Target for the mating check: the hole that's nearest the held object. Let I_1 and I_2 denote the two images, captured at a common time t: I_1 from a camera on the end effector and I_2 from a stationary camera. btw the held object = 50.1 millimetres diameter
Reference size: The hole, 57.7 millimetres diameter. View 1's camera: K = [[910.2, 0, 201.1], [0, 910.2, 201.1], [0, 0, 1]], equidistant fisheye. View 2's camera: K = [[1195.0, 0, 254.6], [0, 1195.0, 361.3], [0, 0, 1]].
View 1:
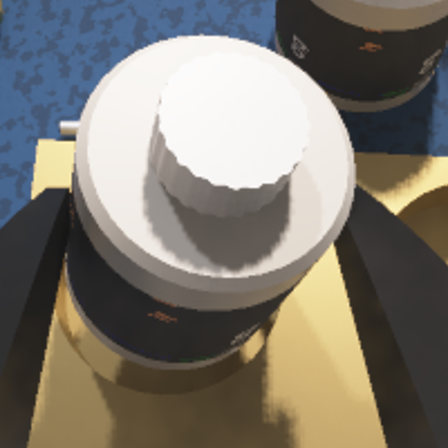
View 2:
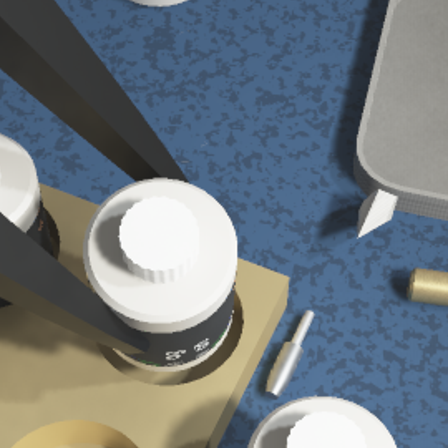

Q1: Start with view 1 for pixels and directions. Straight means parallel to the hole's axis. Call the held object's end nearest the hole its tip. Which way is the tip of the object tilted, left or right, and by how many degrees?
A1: Left, 12 degrees
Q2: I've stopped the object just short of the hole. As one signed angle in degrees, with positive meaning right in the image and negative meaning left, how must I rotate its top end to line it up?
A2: -12°
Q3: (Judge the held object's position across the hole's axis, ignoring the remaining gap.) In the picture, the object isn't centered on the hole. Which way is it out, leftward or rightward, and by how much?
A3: Rightward, 2 mm
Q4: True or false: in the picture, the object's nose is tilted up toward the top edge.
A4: False
